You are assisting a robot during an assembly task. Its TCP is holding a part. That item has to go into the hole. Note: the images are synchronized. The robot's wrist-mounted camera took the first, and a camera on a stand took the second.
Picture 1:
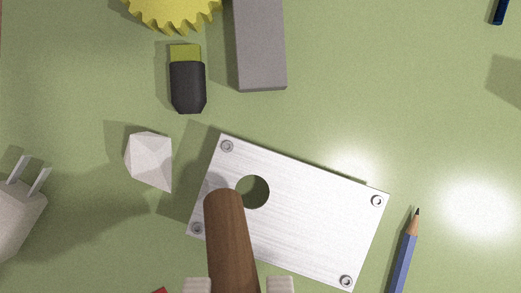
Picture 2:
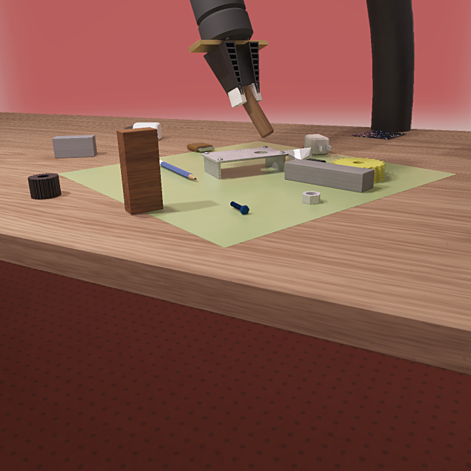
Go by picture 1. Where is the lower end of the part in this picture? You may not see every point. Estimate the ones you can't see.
[222, 199]
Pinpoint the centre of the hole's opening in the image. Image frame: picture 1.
[252, 192]
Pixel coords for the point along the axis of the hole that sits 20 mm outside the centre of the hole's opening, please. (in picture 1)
[251, 200]
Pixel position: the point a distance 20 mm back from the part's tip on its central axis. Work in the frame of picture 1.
[227, 233]
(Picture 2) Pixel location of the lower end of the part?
[268, 135]
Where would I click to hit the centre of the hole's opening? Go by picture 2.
[261, 152]
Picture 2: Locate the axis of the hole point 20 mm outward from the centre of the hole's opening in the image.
[261, 135]
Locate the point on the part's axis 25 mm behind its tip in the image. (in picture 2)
[258, 117]
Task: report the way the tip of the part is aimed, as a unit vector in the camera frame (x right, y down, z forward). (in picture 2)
[0.51, 0.86, 0.04]
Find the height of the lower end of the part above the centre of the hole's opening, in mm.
19.3
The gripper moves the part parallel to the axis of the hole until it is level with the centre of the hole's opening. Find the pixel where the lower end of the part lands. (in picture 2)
[268, 150]
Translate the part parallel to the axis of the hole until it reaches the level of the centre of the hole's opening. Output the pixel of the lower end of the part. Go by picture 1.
[226, 191]
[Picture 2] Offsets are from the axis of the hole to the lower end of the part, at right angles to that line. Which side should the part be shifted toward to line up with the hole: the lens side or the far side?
the lens side
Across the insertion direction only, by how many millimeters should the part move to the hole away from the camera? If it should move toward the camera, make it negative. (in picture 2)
-9.5 mm
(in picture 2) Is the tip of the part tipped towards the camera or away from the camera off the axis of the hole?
Towards
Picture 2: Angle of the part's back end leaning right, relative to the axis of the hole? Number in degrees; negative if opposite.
-30
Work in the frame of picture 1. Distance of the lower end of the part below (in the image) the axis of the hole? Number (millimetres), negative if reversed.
-0.3
